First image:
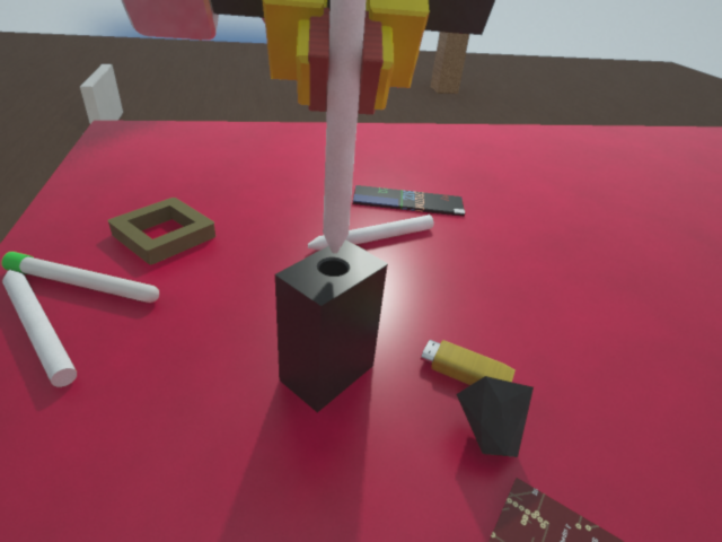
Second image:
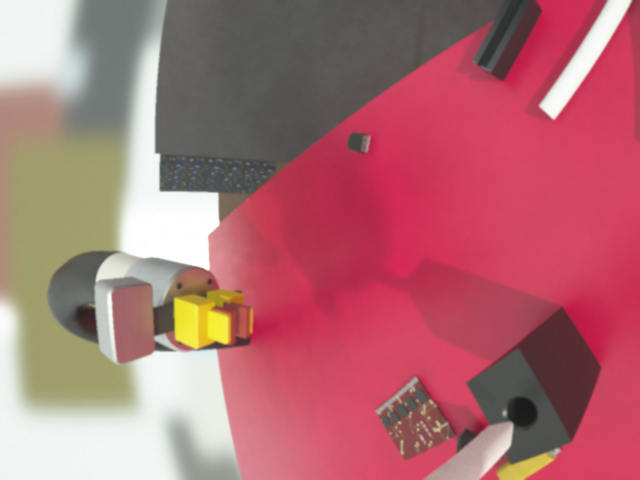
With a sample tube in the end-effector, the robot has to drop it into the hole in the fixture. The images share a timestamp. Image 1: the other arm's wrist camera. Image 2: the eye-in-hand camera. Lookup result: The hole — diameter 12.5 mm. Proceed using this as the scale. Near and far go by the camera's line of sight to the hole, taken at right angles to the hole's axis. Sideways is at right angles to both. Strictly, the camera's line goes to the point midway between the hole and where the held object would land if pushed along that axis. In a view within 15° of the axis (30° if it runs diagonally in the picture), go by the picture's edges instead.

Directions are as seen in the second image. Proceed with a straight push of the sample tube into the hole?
Yes. It's lined up and straight, so slide it straight in.
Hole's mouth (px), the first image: [333, 266]
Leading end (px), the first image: [334, 251]
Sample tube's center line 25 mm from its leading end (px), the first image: [337, 198]
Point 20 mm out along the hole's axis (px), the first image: [335, 226]
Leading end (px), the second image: [509, 424]
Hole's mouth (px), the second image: [520, 413]
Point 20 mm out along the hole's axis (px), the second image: [493, 442]
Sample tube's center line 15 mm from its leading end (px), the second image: [487, 447]
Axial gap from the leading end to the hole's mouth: 8 mm
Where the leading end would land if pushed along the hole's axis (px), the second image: [519, 414]
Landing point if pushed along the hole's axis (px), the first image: [333, 267]
